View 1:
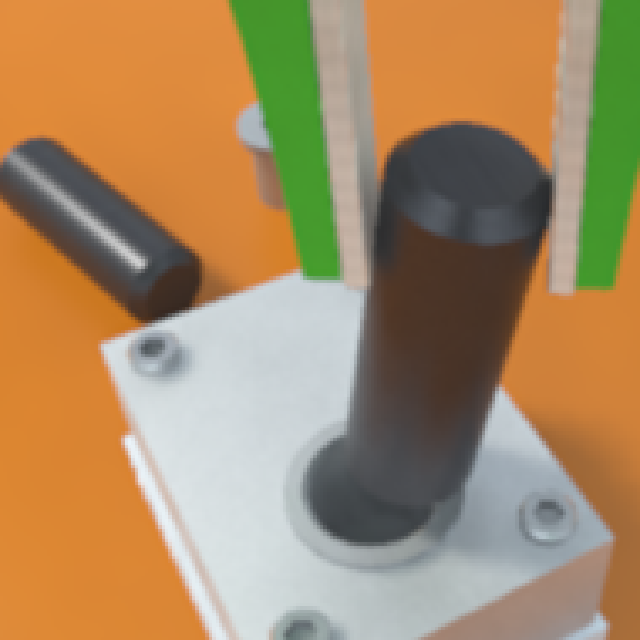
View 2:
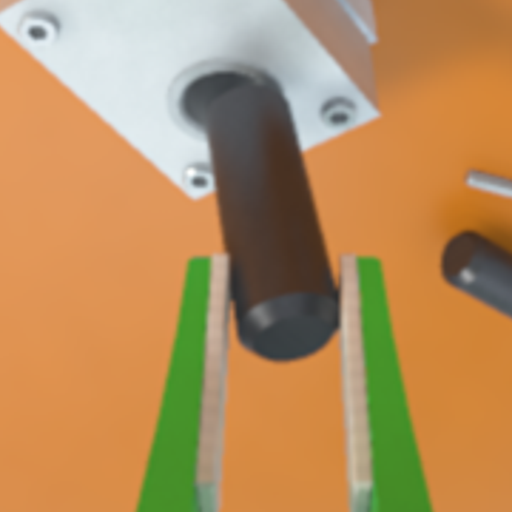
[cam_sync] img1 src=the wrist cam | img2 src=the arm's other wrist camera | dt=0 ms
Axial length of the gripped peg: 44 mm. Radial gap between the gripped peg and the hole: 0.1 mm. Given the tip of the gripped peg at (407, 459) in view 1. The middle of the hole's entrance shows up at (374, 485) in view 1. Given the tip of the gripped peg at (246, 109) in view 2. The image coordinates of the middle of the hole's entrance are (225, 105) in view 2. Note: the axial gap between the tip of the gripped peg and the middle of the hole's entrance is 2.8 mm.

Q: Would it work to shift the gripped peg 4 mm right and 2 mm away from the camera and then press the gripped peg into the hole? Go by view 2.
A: No. That move goes the wrong way. Tilt the gripped peg's rear end 9° left, pivoting on its tip. Move the gripped peg 4 mm left and 2 mm away from the camera. Then push it straight in.
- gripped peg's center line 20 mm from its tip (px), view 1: (432, 347)
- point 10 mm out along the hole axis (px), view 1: (370, 434)
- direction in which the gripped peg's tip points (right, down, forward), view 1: [-0.17, 0.63, 0.76]
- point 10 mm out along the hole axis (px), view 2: (224, 148)
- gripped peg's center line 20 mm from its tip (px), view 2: (264, 199)
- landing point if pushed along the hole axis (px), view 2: (246, 97)
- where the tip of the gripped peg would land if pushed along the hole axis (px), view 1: (407, 473)
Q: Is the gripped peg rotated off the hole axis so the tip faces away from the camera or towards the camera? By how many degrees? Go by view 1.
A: 1° away
